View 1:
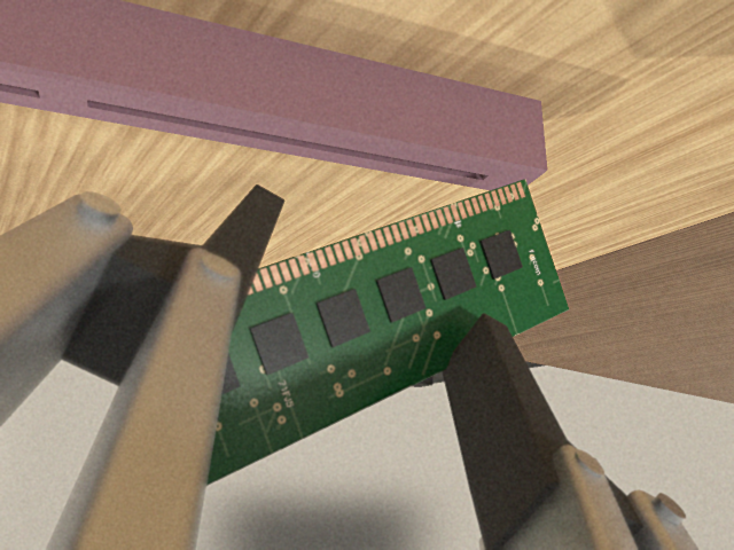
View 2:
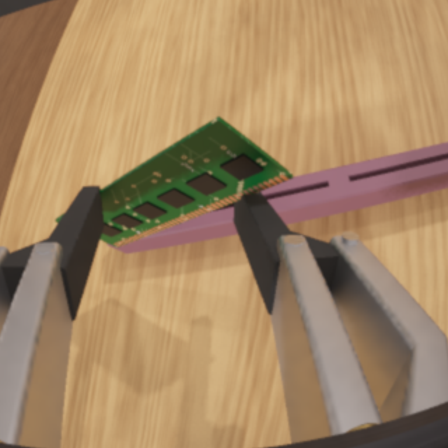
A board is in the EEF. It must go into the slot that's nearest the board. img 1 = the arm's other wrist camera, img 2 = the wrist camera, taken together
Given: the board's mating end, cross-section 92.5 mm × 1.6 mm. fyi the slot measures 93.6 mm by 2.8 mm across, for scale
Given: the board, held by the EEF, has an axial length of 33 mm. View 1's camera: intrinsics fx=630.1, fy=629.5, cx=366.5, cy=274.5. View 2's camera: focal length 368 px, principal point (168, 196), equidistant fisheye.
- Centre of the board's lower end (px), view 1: (359, 234)
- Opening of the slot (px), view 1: (307, 144)
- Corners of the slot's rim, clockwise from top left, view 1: (93, 101), (484, 174), (478, 179), (94, 108)
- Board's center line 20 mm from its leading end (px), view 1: (391, 325)
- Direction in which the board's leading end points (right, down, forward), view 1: [-0.33, -0.94, -0.04]
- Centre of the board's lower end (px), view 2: (186, 219)
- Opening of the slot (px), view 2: (223, 206)
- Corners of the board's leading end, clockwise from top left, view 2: (121, 243), (286, 176), (287, 181), (120, 246)
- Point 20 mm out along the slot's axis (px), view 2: (210, 190)
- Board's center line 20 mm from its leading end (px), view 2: (144, 198)
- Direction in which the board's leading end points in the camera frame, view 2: [0.75, 0.40, 0.53]
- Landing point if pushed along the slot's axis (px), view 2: (207, 235)
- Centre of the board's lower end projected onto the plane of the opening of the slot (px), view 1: (361, 125)
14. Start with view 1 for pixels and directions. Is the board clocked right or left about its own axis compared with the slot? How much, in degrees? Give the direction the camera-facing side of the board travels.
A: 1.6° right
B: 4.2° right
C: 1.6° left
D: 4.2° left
B
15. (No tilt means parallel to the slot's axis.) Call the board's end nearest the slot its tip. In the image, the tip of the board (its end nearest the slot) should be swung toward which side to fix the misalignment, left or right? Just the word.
right
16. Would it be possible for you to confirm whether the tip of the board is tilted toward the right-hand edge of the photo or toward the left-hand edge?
It is tilted toward the left-hand edge.
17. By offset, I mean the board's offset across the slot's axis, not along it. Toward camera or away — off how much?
8.9 mm toward the camera.
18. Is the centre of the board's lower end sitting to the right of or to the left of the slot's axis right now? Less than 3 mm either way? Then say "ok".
Right
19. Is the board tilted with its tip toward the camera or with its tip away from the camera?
It's tilted 20.0° with its tip toward the camera.
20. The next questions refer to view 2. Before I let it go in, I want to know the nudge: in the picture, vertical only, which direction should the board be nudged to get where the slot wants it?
Up
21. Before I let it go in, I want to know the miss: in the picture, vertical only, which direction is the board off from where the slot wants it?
Down
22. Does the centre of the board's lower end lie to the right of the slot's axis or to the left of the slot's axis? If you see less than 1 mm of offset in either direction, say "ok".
Left
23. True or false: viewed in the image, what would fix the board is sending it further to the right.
True
